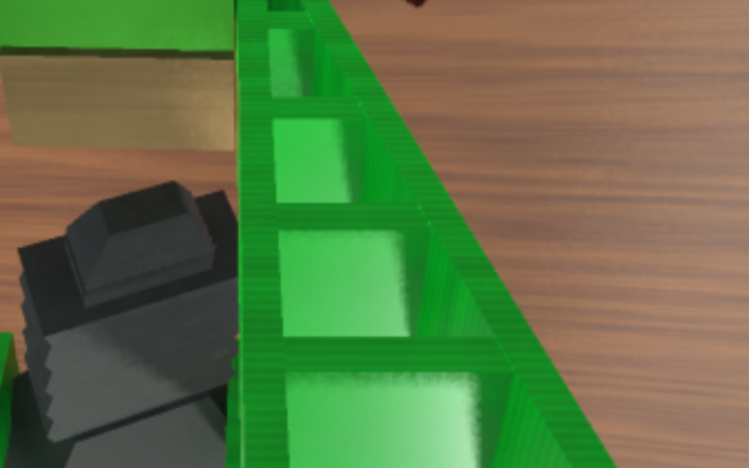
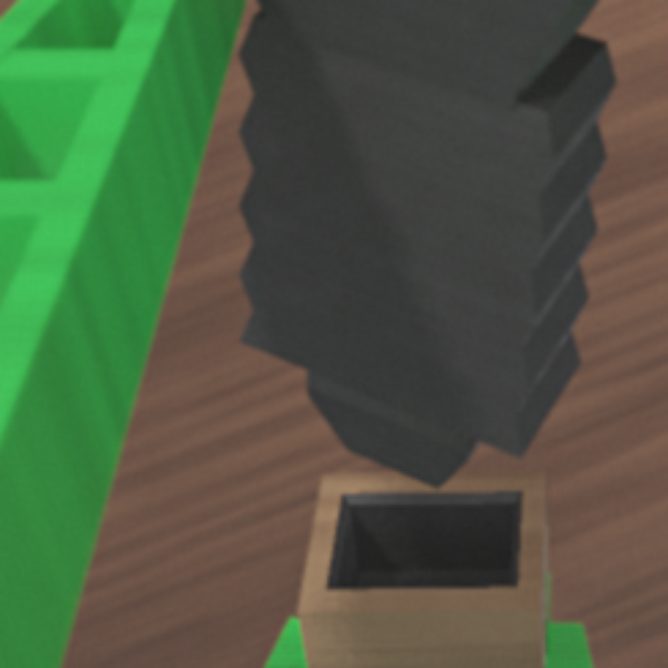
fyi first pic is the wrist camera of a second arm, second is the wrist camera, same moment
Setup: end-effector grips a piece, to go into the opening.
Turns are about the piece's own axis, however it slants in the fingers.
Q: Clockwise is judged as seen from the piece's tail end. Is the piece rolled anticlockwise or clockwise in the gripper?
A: Clockwise
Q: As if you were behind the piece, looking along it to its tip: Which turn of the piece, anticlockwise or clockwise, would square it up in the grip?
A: Anticlockwise
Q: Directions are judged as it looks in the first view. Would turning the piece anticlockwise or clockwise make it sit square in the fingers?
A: Clockwise
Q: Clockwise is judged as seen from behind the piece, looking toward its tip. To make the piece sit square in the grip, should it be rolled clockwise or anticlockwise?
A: Anticlockwise
